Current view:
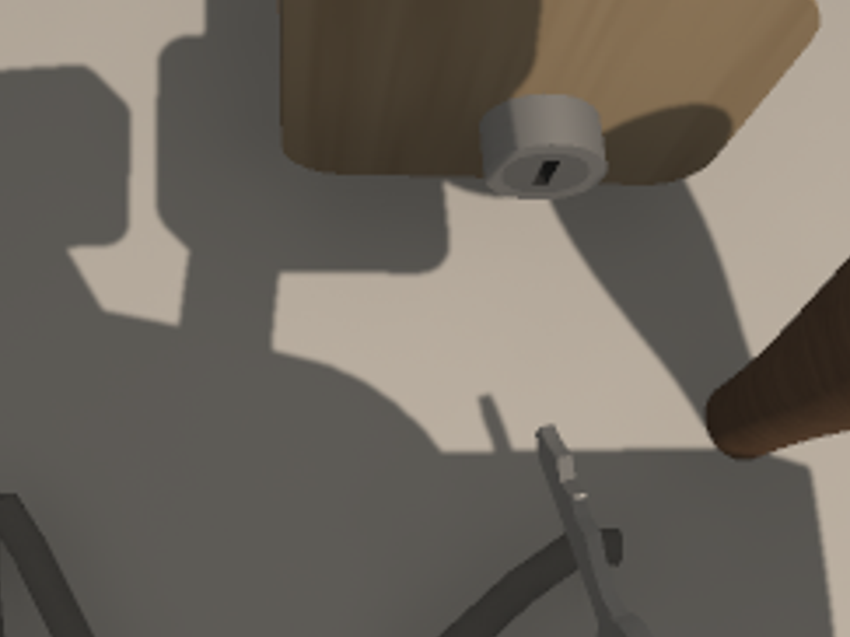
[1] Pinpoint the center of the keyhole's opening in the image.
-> [545, 173]
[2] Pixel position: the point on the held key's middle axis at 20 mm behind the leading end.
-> [589, 549]
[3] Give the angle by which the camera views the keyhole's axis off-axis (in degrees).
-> 63
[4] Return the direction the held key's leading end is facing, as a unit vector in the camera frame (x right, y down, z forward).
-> [-0.29, -0.92, 0.26]
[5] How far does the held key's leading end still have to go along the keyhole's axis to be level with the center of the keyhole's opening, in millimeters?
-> 43.4 mm
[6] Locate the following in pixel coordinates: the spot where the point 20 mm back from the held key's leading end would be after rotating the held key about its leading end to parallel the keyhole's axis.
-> [551, 557]
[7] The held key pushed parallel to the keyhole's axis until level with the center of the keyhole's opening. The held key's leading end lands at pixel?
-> [523, 175]
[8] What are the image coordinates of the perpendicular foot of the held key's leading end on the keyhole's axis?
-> [568, 427]
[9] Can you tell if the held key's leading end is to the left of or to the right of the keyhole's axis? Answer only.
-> Left
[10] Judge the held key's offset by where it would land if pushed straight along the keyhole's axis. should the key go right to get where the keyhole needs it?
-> yes
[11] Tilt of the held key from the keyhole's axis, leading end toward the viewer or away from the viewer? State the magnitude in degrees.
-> 2° away
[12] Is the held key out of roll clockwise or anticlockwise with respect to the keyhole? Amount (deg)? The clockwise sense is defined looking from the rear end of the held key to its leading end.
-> Unclear from this view: probably between 9° clockwise and 21° anticlockwise. I'd look again from closer, or from another side.
